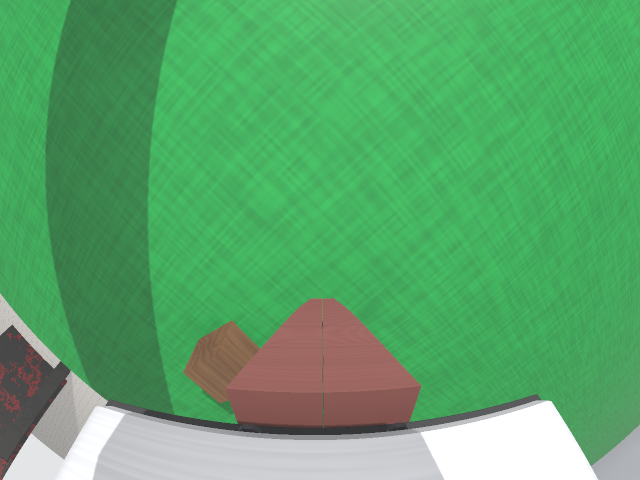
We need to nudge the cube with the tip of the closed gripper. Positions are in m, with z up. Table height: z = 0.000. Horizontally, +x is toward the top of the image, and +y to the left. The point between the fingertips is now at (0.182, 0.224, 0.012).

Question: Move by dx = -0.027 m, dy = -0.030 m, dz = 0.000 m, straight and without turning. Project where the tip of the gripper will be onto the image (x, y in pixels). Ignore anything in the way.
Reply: (384, 354)

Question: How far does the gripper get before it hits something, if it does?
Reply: All the way

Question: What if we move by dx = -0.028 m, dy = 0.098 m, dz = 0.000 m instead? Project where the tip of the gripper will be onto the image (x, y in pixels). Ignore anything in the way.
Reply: (140, 344)
